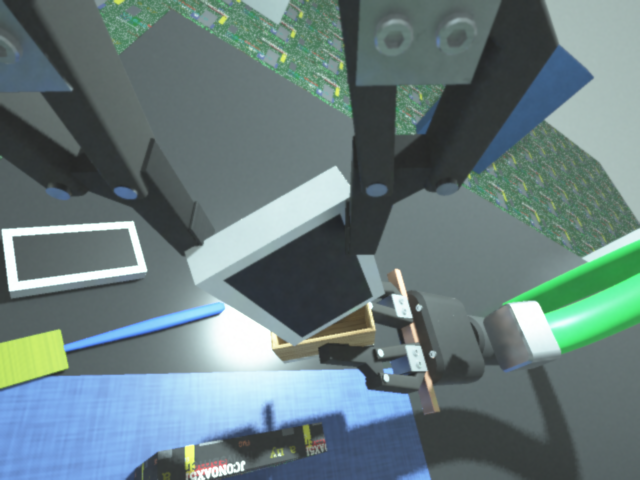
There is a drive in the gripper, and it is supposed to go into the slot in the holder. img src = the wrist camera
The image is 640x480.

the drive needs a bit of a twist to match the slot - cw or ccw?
cw

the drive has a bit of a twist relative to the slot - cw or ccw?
ccw

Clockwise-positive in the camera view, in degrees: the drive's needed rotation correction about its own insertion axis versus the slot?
17°

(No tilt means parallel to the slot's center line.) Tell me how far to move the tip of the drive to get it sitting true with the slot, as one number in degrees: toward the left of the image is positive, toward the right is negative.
9°

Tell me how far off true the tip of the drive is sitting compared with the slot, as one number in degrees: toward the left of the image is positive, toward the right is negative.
-9°

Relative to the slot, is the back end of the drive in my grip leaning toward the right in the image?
No

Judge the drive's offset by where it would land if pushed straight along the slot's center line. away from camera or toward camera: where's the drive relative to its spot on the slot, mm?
toward camera, 2.7 mm

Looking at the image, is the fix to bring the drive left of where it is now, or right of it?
The fix is to bring it left.

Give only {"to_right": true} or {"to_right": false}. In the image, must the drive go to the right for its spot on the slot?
{"to_right": false}

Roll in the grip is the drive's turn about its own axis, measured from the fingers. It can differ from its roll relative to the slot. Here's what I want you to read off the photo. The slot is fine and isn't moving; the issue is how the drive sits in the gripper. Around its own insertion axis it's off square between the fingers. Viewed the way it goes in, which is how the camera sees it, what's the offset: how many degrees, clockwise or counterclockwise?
27 degrees counterclockwise
